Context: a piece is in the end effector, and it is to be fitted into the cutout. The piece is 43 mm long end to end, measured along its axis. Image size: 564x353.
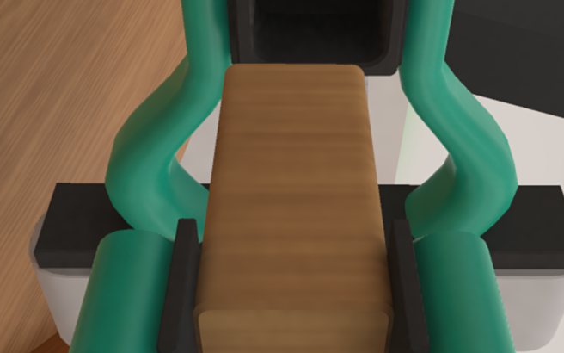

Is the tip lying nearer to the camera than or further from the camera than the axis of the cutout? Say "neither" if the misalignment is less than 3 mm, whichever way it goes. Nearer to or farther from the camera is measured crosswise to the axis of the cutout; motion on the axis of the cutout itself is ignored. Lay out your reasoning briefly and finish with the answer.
Tip at (294, 96), cutout at (319, 26)
Gap along the axis ≈ 18.1 mm
Pushed straight in, it lands at (294, 32)
Its miss has a component of 5.1 px further from the camera
Scale that way ≈ 6.01 px/mm
Offset = 5.1 / 6.01 = 0.8 mm
Answer: neither

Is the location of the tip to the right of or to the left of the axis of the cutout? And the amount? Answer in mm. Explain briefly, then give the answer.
Tip at (294, 96), cutout at (319, 26)
Gap along the axis ≈ 18.1 mm
Pushed straight in, it lands at (294, 32)
Its miss has a component of 24.6 px to the left
Scale that way ≈ 6.48 px/mm
Offset = 24.6 / 6.48 = 3.8 mm
Answer: 3.8 mm left

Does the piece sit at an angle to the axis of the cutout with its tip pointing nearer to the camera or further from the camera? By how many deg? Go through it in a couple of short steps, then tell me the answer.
If it were straight, the piece would be seen about 32° from end-on
It's seen about 32° from end-on
Its rear end leans 32 - 32 = 0°
Answer: 0 degrees
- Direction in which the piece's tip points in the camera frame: [-0.01, -0.70, 0.72]
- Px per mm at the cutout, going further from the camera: 6.0
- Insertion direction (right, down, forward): [-0.01, -0.70, 0.72]
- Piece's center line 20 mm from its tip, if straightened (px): (294, 188)
